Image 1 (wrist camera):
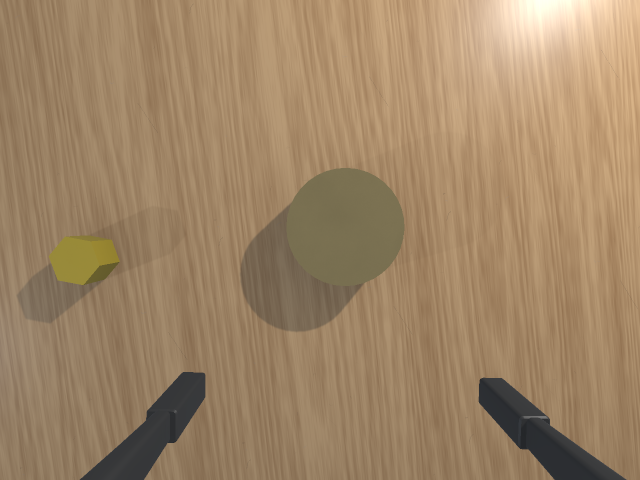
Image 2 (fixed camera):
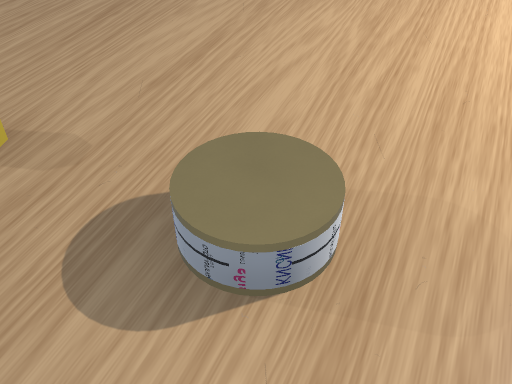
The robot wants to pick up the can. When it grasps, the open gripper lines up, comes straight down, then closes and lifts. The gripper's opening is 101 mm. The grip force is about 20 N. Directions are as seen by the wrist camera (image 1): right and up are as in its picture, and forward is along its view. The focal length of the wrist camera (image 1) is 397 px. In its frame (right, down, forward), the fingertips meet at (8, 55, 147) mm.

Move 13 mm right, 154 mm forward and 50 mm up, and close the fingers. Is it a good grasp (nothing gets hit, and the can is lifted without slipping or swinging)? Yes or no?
Yes

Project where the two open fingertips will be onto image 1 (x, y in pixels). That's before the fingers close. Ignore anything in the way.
(281, 244) and (414, 247)

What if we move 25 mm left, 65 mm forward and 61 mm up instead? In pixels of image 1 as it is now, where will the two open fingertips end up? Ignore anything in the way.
(194, 226) and (383, 230)

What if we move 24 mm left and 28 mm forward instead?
(169, 361) and (398, 366)

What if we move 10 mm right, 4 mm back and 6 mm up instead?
(231, 372) and (510, 377)

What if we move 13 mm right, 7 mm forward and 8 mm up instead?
(243, 358) and (503, 363)
